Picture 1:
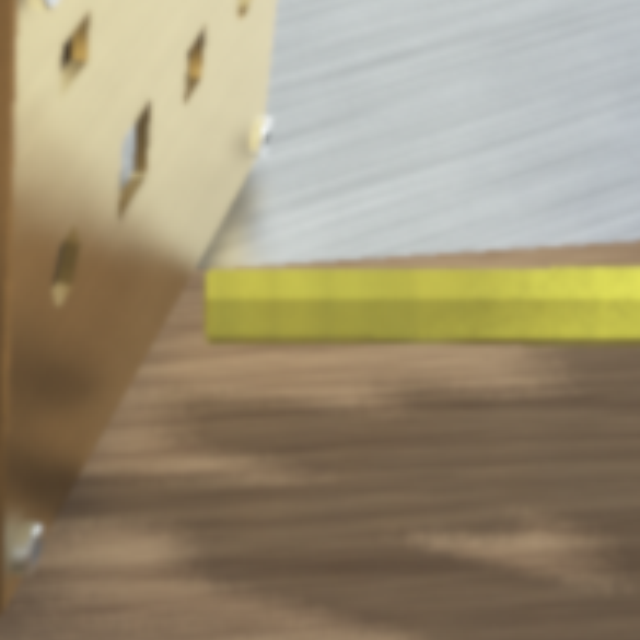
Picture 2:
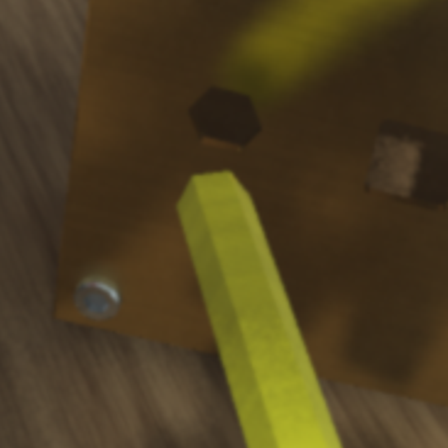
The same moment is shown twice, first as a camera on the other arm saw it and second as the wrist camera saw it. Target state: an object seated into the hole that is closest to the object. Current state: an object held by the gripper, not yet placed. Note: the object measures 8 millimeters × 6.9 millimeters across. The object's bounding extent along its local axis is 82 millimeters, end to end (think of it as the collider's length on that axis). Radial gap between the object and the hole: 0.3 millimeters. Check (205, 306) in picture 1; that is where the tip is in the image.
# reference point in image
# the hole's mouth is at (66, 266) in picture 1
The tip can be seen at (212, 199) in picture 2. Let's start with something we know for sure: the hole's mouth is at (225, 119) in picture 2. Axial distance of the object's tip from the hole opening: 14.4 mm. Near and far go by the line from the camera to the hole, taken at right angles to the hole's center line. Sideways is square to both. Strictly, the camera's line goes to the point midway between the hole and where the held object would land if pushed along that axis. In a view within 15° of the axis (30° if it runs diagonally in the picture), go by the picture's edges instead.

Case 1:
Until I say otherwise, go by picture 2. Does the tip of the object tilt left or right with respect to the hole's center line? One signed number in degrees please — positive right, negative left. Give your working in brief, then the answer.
Tip at (212, 199)
30 mm back along its center line: (266, 361)
If it were straight, that would be at (164, 359)
The difference has a component of 98.2 px right
At about 10.66 px/mm, that's 98.2 / 10.66 = 9.2 mm
Its rear end leans asin(9.2 / 30) = 18° that way, so its tip points left
Answer: -18
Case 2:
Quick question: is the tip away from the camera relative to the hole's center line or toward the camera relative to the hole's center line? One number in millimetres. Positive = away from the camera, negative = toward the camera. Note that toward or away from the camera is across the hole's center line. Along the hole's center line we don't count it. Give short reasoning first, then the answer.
Picture 2: tip at (212, 199), hole at (225, 119)
Picture 1: tip at (205, 306), hole at (66, 266)
Let g be the gap along the axis, d the offset away from picture 2's camera, and s the offset to the right in picture 2
s ≈ 1.3 mm
In picture 2 it looks 8.6 mm out along the axis: 0.48 g + 0.88 d - 0.01 s = 8.6
In picture 1 it looks 14.5 mm out along the axis: 0.97 g + 0.13 d + 0.22 s = 14.5
Solving: g = 14.4 mm, d = 1.9 mm
Answer: +1.9
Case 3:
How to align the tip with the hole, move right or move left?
left
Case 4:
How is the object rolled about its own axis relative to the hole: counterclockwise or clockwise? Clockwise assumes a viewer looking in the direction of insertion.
counterclockwise
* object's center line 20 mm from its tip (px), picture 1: (409, 307)
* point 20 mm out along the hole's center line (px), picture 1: (257, 308)
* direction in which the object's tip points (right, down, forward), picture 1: [-0.99, 0.00, 0.14]
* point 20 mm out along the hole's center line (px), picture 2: (197, 207)
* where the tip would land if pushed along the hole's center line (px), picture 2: (231, 136)
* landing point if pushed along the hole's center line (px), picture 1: (69, 277)
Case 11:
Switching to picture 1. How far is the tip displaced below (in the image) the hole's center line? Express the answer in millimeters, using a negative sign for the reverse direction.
+1.0
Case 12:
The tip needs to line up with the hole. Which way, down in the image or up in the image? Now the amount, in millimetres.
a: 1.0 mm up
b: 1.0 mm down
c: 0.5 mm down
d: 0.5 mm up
a
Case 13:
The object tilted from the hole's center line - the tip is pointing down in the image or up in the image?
down
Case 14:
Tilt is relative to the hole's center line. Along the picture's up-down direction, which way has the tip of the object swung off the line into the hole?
Downward
